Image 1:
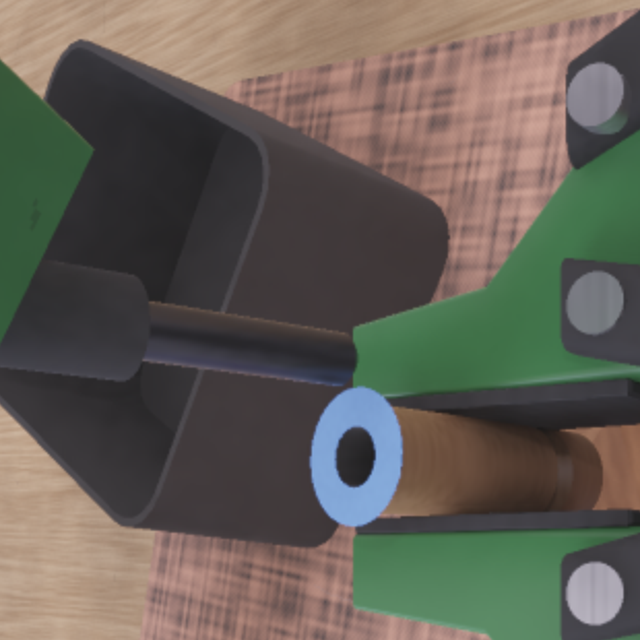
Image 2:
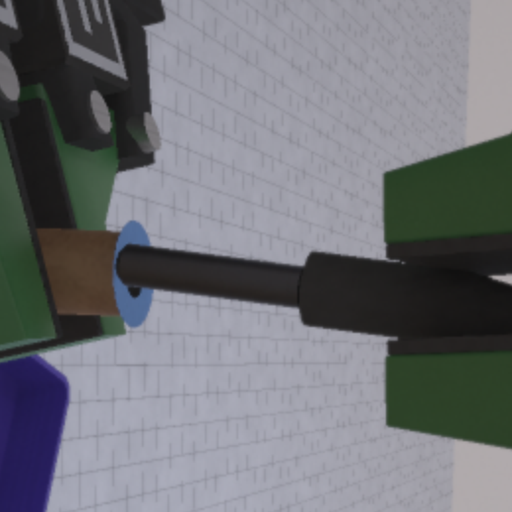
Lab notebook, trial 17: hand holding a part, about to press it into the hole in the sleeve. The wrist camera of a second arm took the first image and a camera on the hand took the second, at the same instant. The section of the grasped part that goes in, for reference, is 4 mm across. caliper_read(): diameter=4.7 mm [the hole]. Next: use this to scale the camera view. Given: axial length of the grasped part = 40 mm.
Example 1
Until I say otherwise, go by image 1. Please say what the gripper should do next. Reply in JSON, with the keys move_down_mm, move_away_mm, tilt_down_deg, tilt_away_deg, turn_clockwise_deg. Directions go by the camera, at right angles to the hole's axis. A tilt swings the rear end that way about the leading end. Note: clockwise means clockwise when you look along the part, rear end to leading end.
{"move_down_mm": 7.1, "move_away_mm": -0.5, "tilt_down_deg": -1, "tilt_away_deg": -5, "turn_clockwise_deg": 0}
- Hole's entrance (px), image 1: (355, 457)
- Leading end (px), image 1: (347, 360)
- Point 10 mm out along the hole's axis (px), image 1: (248, 446)
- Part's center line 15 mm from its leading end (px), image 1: (166, 334)
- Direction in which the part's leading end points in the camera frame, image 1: [0.74, 0.00, 0.67]
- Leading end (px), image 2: (121, 263)
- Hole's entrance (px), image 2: (134, 274)
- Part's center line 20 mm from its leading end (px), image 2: (330, 291)
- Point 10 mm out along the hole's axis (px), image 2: (232, 278)
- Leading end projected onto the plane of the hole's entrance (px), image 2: (105, 263)
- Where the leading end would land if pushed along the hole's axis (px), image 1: (362, 363)
